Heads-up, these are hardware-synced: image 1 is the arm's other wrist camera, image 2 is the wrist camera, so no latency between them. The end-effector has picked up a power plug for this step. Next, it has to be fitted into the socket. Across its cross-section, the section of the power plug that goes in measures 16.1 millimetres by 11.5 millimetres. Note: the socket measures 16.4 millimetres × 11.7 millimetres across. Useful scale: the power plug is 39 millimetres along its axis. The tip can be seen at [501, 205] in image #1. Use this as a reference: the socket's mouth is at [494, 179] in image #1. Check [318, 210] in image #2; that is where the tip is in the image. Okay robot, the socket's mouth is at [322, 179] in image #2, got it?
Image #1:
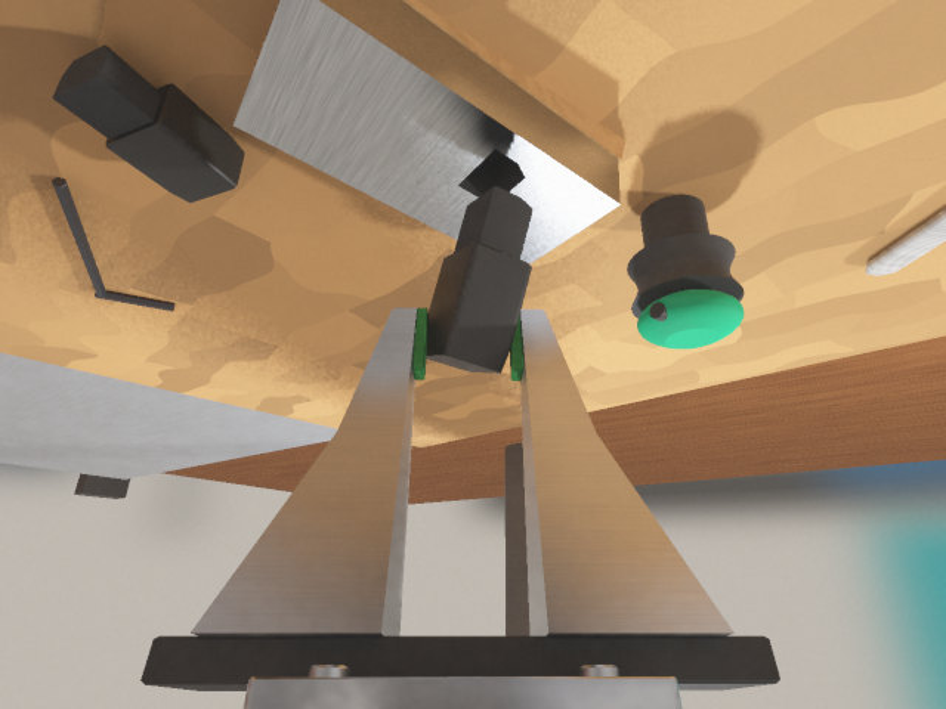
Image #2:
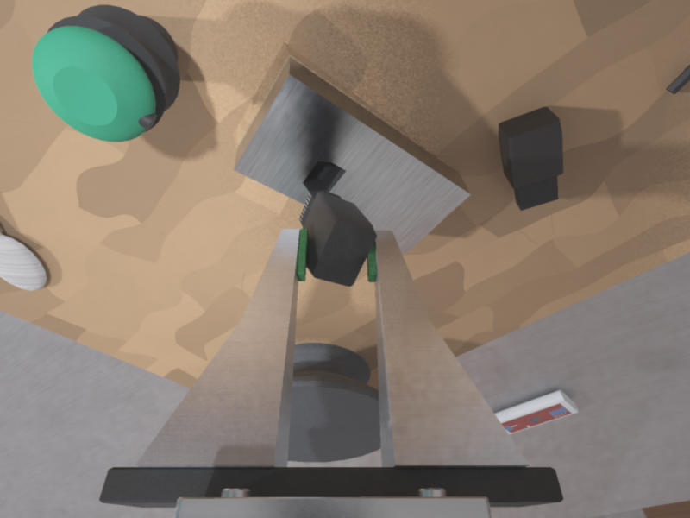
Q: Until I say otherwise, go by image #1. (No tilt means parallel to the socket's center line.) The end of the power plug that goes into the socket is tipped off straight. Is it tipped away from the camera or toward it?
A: toward
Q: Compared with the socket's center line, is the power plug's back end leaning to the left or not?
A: yes
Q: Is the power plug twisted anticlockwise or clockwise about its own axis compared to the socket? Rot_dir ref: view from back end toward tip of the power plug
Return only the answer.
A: anticlockwise
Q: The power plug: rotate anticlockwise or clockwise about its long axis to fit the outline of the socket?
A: clockwise
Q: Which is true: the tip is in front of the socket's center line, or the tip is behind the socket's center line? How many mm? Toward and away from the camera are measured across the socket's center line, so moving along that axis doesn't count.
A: in front, 5 mm
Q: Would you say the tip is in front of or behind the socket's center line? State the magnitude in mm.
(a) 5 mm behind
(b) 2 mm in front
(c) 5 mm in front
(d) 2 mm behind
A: c
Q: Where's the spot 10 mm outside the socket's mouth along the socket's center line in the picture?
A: [490, 209]
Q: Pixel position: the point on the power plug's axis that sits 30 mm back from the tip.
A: [468, 325]
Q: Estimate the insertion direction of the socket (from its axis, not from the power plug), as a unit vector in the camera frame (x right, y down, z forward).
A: [0.09, -0.89, 0.44]
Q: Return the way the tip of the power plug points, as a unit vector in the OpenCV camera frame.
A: [0.26, -0.96, 0.13]
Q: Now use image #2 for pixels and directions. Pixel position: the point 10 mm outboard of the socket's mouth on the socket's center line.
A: [323, 194]
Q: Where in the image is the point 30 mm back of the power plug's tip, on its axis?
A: [337, 242]
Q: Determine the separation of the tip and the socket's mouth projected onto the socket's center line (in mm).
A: 13 mm
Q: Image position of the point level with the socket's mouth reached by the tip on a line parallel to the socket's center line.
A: [316, 190]
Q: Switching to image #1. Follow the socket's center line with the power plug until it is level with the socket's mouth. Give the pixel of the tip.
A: [505, 164]
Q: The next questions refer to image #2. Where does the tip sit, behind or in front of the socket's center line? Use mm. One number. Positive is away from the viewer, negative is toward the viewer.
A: 5
